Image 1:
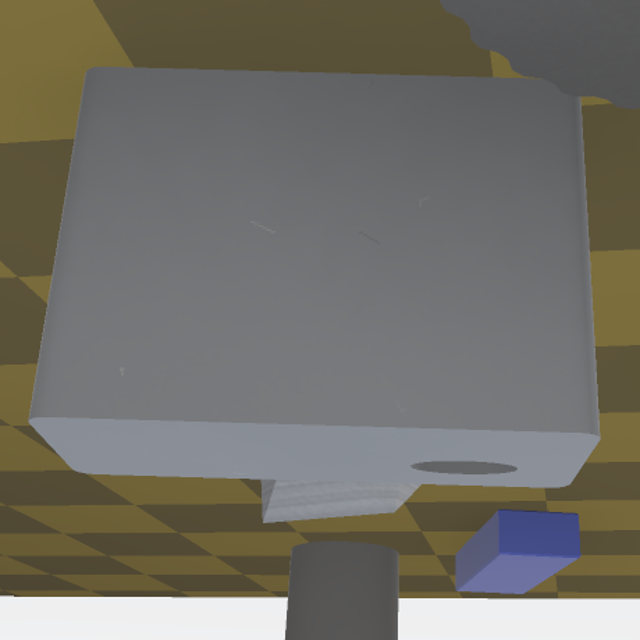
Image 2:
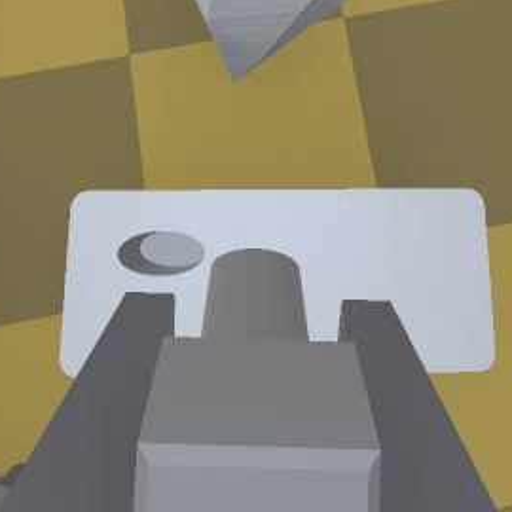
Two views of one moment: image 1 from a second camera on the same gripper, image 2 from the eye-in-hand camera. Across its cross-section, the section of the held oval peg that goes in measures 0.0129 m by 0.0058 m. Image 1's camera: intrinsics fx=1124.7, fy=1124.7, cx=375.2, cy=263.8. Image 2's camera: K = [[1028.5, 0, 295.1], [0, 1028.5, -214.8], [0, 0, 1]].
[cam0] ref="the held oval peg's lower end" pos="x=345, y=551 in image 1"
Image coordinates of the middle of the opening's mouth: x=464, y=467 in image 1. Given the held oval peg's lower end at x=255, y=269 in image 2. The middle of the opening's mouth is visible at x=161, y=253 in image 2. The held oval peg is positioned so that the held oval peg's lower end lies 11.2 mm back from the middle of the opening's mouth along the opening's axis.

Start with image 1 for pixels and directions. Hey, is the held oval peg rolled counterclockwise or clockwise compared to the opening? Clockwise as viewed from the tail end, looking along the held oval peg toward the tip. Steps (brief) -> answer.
Across its tip, its midline runs from x=292, y=549 to x=397, y=553
Matched to the opening, that would run from x=292, y=550 to x=397, y=552
So it's rolled about 2° clockwise
So: Clockwise
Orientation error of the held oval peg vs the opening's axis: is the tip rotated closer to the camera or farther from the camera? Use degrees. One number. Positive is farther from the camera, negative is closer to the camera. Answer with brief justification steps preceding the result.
If it were straight, the held oval peg would be seen about 80° from end-on
It's seen about 66° from end-on
Its tail end leans 80 - 66 = 14° closer to the camera, so its tip points farther from the camera
So: 14
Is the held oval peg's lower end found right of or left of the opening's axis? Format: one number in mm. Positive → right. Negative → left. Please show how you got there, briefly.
Tip at x=345, y=551, opening at x=464, y=467
Gap along the axis ≈ 11.2 mm
Pushed straight in, it lands at x=348, y=460
Its miss has a component of 115.5 px left
Scale that way ≈ 8.01 px/mm
Offset = 115.5 / 8.01 = 14.4 mm
So: -14.4
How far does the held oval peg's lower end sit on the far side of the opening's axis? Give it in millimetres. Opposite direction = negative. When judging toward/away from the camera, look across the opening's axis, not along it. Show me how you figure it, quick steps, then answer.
Tip at x=345, y=551, opening at x=464, y=467
Gap along the axis ≈ 11.2 mm
Pushed straight in, it lands at x=348, y=460
Its miss has a component of 4.9 px closer to the camera
Scale that way ≈ 2.08 px/mm
Offset = 4.9 / 2.08 = 2.4 mm
So: -2.4
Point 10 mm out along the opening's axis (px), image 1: x=464, y=548
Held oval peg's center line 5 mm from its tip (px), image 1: x=343, y=591
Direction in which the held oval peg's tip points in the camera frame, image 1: [0.02, -0.78, 0.62]
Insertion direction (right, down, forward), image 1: [0.03, -0.91, 0.42]
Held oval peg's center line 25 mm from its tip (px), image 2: x=255, y=332
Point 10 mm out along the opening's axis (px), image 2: x=156, y=255
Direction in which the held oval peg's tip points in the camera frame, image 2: [-0.04, 0.16, 0.99]
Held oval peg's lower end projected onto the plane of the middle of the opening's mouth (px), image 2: x=254, y=266
